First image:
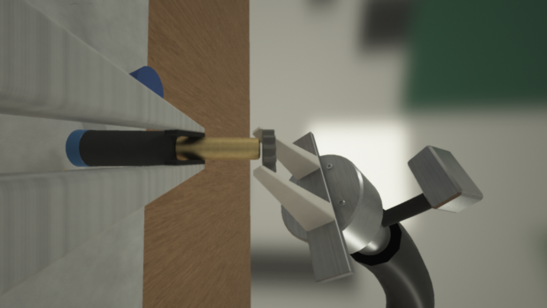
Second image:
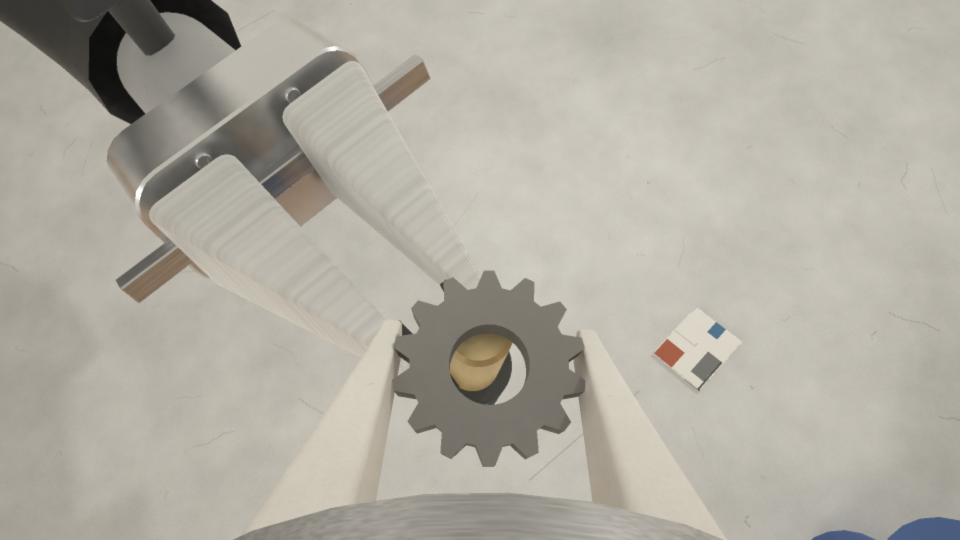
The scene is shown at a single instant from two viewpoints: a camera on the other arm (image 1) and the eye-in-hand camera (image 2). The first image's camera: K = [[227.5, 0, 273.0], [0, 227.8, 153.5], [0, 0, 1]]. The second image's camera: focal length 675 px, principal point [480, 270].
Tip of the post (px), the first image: [259, 148]
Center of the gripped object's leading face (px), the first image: [262, 155]
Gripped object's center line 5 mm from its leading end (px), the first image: [270, 155]
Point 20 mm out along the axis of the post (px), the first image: [292, 148]
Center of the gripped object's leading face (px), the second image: [487, 370]
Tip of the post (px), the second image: [478, 330]
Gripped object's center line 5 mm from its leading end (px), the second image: [488, 366]
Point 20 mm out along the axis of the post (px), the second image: [483, 306]
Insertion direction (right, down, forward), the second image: [-0.04, 0.27, 0.96]
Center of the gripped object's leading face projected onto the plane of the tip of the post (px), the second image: [487, 372]
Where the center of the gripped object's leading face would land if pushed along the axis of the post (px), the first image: [259, 155]
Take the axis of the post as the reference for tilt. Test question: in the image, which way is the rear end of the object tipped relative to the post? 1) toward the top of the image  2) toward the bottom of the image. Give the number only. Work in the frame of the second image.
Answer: 1
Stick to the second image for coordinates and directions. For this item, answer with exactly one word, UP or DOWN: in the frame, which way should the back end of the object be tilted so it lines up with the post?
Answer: DOWN
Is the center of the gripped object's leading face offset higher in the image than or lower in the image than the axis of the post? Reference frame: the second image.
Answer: Lower
